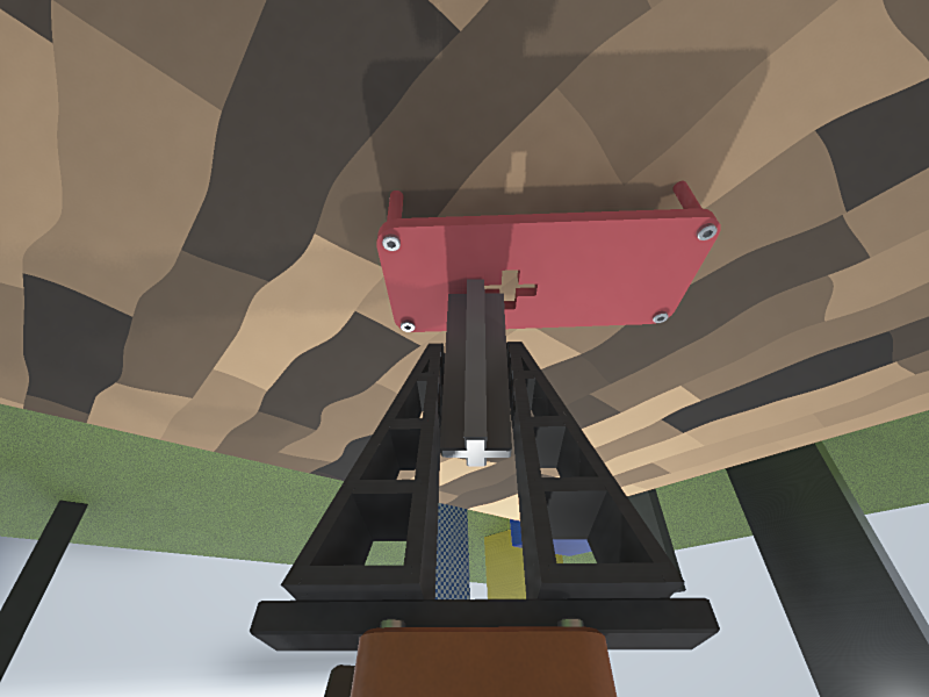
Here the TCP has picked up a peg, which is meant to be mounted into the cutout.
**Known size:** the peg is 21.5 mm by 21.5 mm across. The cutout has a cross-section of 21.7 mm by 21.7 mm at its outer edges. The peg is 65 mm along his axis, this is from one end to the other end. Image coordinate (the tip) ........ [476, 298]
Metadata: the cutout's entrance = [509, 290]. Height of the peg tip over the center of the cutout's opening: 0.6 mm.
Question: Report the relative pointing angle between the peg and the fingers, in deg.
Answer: 9.8°
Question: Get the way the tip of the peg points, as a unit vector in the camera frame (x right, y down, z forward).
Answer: [0.02, -0.80, 0.60]
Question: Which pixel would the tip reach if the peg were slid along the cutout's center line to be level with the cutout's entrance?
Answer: [475, 296]
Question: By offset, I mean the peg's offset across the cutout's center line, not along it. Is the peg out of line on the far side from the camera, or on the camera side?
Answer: On the far side from the camera, 1 mm.
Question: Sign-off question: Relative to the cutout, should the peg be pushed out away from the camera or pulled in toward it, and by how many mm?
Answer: In toward the camera, 1 mm
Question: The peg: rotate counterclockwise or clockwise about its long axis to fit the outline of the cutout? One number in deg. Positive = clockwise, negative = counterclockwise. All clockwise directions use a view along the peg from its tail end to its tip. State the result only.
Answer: +0.9
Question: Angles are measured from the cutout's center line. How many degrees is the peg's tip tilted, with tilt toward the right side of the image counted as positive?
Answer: 2.7°
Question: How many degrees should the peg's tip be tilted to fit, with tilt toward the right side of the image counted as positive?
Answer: -2.7°
